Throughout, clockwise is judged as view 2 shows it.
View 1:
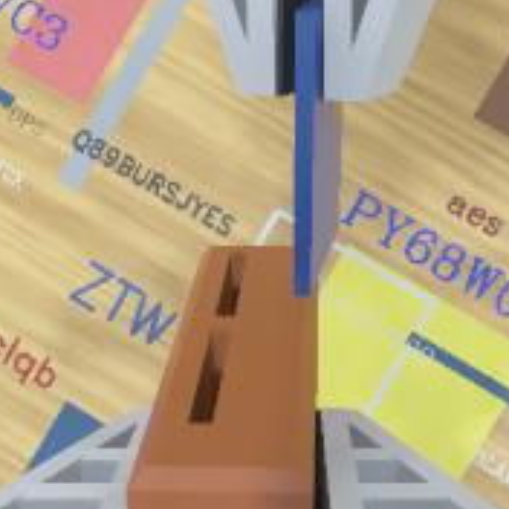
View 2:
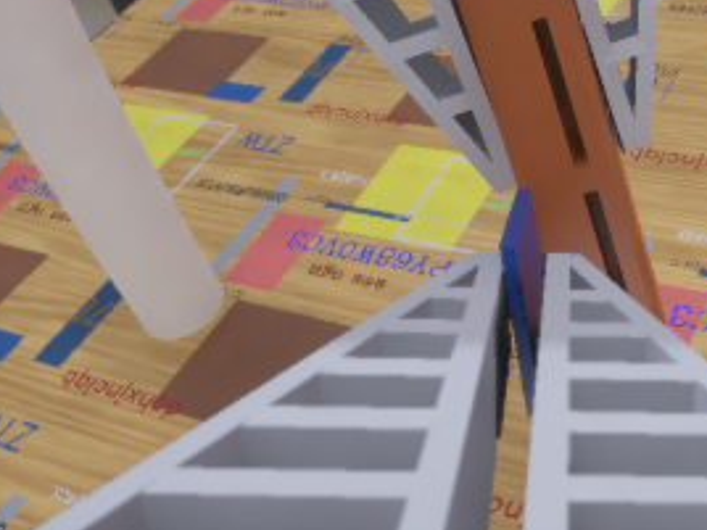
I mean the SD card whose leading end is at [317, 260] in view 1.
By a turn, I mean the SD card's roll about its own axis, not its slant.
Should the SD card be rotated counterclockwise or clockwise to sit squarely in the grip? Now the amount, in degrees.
Clockwise, 9°

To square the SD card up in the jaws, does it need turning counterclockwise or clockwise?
Clockwise
